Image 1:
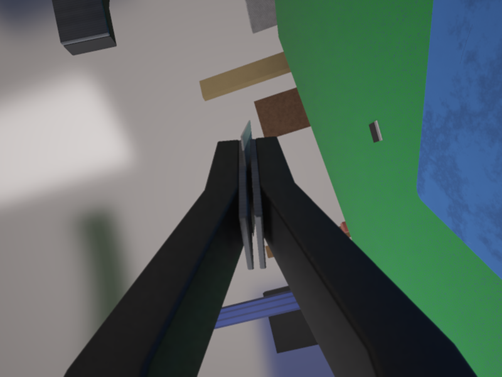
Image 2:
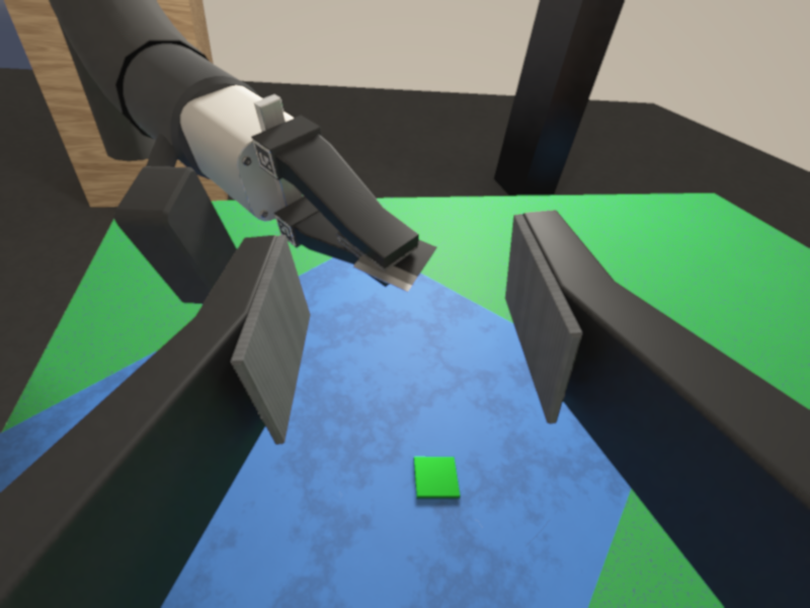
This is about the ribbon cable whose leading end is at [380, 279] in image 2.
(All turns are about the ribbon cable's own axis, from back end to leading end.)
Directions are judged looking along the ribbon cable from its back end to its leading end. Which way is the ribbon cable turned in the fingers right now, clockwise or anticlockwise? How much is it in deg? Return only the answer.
anticlockwise, 5°

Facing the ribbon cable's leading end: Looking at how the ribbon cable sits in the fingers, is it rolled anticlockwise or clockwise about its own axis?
clockwise

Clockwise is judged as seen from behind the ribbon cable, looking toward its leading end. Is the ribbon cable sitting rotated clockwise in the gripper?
no
